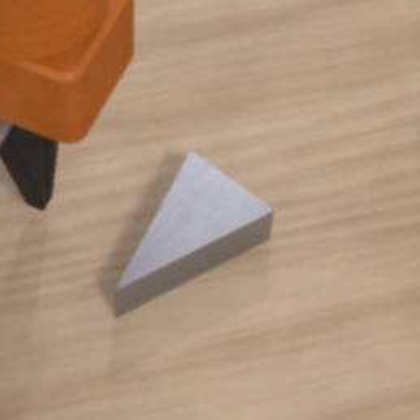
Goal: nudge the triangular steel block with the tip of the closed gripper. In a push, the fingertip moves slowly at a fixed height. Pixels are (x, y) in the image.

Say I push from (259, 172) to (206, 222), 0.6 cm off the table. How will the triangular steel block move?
It slides along with almost no turn.
